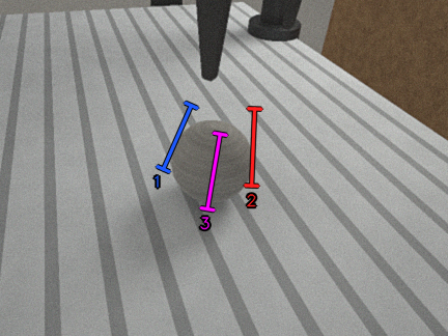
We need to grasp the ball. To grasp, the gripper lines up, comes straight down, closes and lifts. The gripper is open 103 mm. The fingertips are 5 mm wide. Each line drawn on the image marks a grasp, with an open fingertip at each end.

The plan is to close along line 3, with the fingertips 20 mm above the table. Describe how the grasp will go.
It's held firmly, and lifts cleanly.
